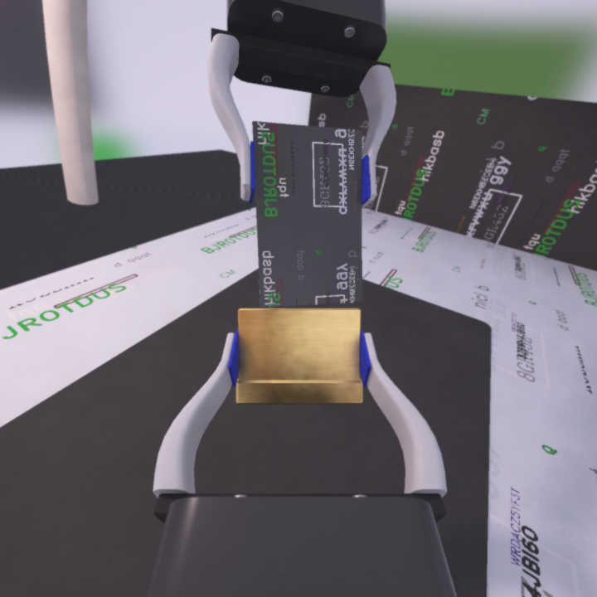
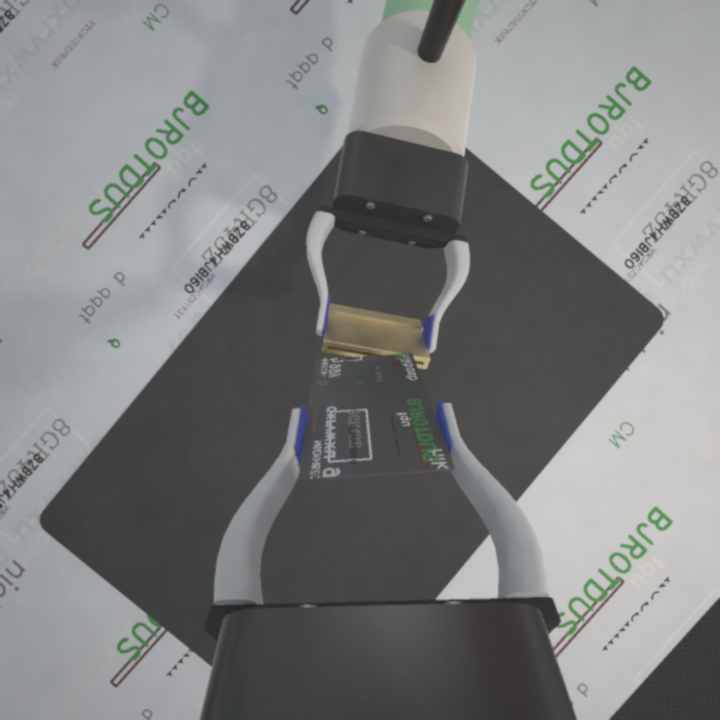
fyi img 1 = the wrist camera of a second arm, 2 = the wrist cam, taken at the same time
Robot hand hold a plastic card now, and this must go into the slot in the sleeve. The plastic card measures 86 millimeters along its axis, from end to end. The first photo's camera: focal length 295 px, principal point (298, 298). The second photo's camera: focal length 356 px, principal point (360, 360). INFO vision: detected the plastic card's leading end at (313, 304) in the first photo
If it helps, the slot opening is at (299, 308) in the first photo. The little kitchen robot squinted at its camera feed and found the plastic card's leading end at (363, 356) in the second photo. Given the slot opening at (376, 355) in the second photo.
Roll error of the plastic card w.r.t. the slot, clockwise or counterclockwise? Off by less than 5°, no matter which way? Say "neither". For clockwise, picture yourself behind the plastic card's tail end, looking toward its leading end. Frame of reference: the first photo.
counterclockwise

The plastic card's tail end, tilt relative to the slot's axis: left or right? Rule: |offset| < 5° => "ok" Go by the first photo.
ok

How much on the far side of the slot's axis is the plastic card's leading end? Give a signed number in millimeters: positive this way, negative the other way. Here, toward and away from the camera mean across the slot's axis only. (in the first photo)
1.2

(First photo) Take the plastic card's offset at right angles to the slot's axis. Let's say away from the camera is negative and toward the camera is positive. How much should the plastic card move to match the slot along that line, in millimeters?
+1.2 mm

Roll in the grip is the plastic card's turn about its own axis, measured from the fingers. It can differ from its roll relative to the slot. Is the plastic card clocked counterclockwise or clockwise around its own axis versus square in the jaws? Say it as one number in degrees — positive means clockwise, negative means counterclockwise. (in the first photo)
0

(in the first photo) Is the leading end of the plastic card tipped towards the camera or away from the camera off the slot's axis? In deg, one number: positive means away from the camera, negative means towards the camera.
4

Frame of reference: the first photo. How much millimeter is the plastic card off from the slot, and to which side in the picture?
7.1 mm to the right

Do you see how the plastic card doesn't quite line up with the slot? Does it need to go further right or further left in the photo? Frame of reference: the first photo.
It needs to go further left.
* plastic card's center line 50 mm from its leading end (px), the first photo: (311, 203)
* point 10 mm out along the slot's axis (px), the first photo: (299, 289)
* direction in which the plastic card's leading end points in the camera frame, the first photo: [0.03, 0.99, 0.12]
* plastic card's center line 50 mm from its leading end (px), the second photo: (369, 411)
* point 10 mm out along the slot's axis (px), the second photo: (377, 365)
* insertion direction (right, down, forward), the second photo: [0.00, -0.54, 0.84]
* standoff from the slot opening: 2.0 mm
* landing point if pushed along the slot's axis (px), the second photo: (363, 354)
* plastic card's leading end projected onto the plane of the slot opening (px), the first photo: (313, 308)

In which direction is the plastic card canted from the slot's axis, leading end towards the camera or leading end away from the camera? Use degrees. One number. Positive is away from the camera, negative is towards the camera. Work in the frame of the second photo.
4

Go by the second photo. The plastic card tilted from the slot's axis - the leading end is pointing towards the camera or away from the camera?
away
